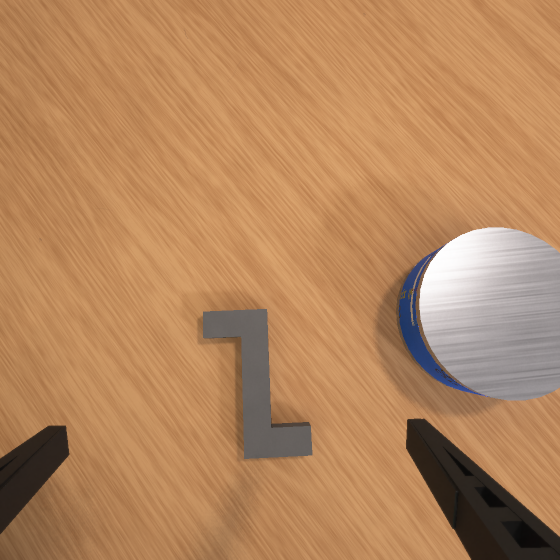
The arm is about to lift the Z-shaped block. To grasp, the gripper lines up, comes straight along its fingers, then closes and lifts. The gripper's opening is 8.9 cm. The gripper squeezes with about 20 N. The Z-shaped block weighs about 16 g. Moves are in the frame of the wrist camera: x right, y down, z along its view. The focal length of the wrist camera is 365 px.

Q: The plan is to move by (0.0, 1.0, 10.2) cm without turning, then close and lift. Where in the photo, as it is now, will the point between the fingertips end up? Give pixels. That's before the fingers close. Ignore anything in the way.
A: (260, 375)

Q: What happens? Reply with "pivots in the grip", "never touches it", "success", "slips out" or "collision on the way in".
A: success
